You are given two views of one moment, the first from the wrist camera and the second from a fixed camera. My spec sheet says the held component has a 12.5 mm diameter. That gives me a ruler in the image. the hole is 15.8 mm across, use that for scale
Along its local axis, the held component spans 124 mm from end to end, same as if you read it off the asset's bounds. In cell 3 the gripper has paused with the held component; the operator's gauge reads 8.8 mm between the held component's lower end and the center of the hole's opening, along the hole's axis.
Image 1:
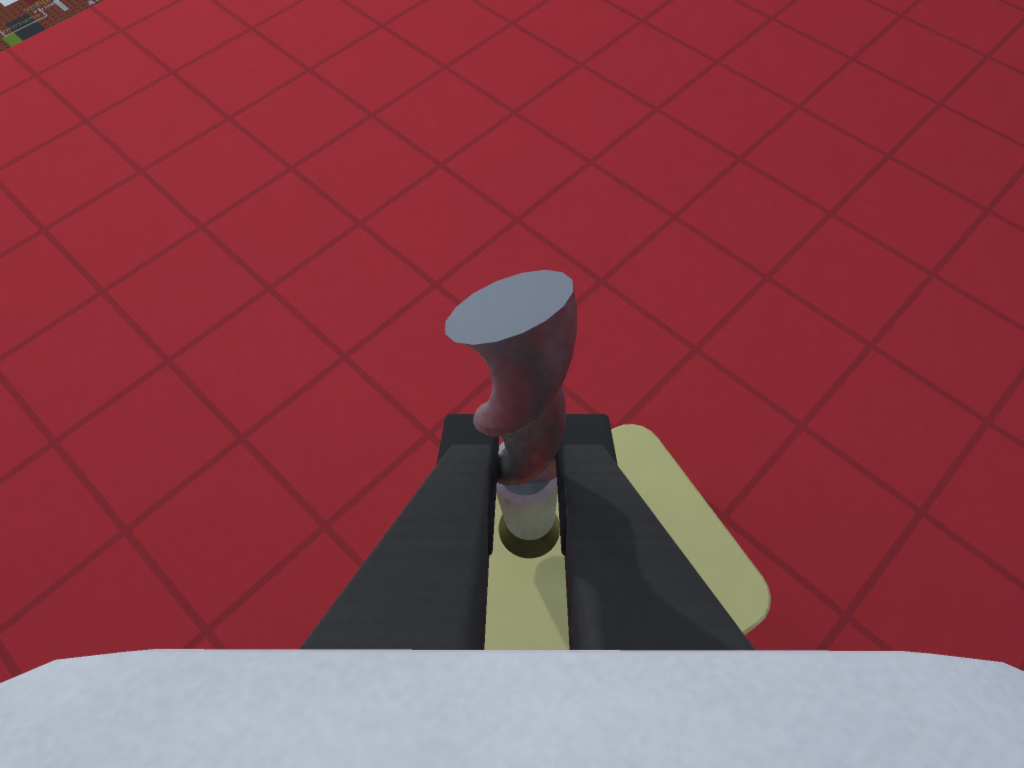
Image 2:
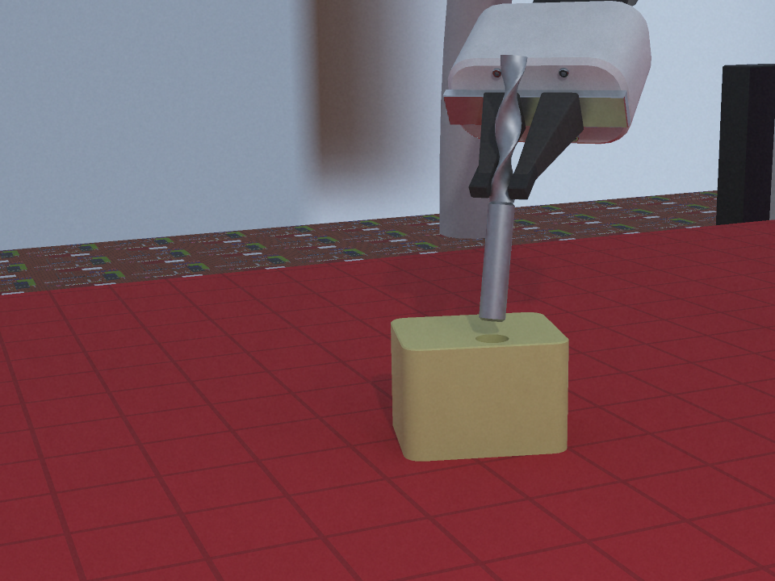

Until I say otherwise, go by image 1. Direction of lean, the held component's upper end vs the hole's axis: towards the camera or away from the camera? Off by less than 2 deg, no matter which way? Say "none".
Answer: Towards
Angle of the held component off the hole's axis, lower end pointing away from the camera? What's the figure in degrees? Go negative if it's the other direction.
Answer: 11.6
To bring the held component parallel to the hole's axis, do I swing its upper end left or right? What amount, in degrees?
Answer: Right, 0.9 deg
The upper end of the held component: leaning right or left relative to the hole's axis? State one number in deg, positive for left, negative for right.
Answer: 0.9
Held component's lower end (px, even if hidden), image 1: (529, 515)
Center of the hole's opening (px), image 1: (529, 528)
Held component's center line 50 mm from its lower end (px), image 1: (525, 473)
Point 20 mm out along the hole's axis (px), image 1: (529, 499)
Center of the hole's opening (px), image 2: (492, 338)
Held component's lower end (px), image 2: (491, 320)
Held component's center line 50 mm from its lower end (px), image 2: (500, 214)
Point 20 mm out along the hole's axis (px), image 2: (492, 297)
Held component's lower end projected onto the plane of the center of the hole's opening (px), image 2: (491, 338)
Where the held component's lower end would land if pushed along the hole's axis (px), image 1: (529, 526)
